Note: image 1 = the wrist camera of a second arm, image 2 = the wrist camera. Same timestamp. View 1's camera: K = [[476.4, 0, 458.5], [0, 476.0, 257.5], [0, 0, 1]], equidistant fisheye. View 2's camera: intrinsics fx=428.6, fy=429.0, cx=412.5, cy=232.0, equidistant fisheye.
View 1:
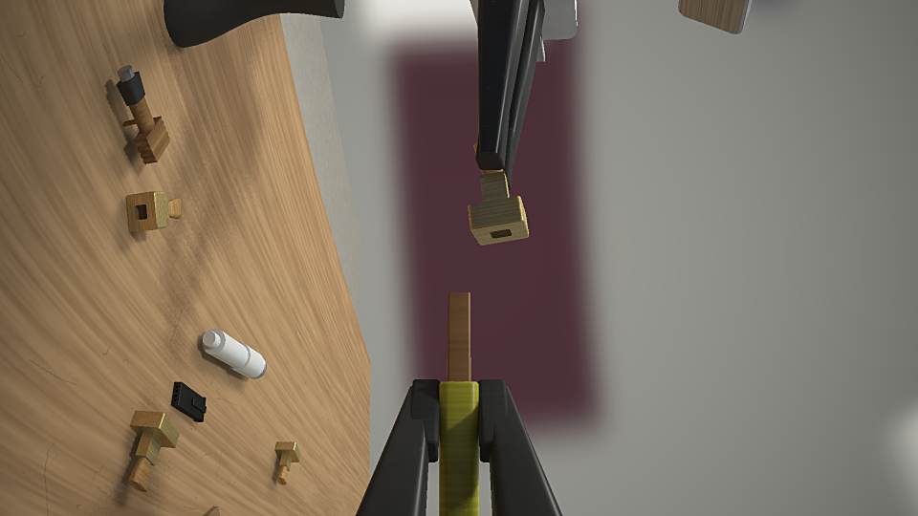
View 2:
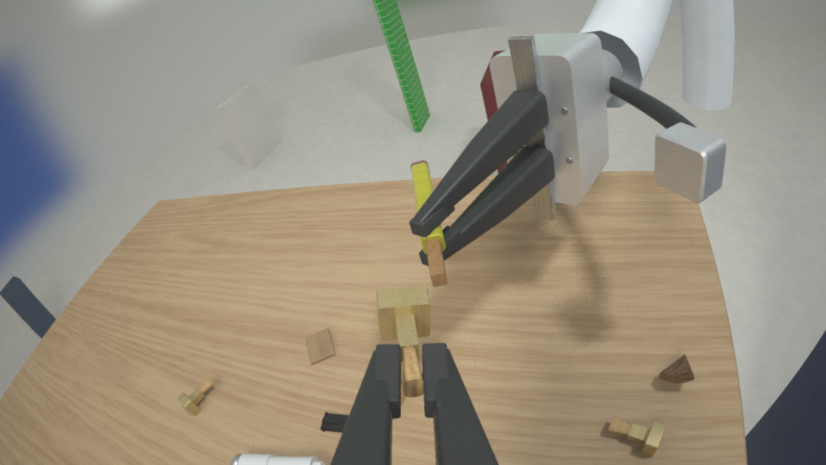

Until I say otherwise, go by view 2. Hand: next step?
Tilt the gripped part's back end 3° left and 5° toward the camera, pivoting on its leading end. Twist it 14° counterclockwise, as seen from its back end. Shift the gripped part 14.8 mm right and 11.5 mm away from the camera. Then push it straight on.
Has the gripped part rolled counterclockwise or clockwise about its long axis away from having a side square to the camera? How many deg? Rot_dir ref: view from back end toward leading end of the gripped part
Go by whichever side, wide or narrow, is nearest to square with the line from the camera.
4° clockwise
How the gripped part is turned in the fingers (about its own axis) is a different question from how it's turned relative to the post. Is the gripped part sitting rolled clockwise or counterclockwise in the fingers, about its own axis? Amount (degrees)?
0°
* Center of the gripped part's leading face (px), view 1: [501, 234]
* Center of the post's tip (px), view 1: [458, 295]
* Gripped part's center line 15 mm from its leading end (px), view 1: [495, 192]
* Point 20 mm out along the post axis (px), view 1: [458, 230]
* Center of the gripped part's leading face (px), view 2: [402, 304]
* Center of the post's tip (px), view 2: [439, 280]
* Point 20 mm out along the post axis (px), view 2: [444, 314]
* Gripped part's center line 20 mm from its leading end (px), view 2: [408, 351]
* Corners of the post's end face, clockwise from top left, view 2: [429, 276], [445, 272], [448, 283], [433, 287]
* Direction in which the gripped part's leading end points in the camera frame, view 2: [-0.12, -0.62, 0.78]
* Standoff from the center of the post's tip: 24.2 mm
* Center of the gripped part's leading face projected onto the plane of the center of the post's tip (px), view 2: [399, 262]
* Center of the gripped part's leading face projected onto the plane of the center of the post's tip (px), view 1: [503, 306]
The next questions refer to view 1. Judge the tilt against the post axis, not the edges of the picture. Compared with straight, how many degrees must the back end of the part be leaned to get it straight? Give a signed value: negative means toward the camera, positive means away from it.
+3°
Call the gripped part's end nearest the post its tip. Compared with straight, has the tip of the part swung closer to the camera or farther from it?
farther
